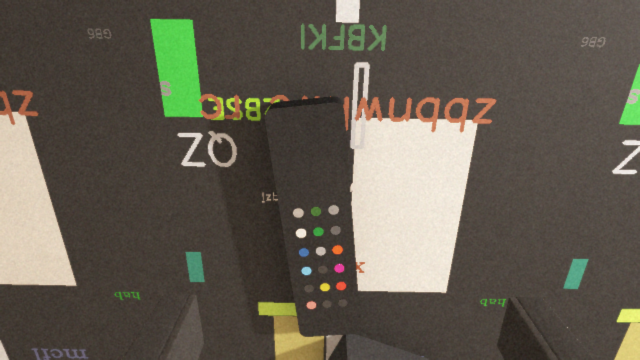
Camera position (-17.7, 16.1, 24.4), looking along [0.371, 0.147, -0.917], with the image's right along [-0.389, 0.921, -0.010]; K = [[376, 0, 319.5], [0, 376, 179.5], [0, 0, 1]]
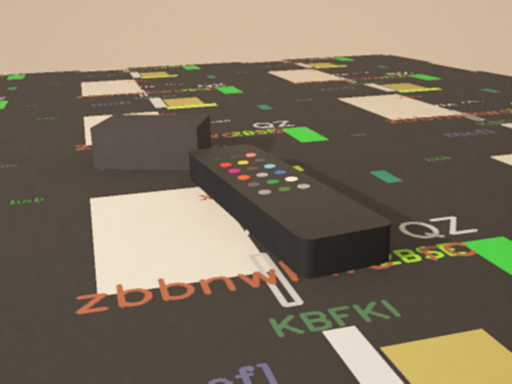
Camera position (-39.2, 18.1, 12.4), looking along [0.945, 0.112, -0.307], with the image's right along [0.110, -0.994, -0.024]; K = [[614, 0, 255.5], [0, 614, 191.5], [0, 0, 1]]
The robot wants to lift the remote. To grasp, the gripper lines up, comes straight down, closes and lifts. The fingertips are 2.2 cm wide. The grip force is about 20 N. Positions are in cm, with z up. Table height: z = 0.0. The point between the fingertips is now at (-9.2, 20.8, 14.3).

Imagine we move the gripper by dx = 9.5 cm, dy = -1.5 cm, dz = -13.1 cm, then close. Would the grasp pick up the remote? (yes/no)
no
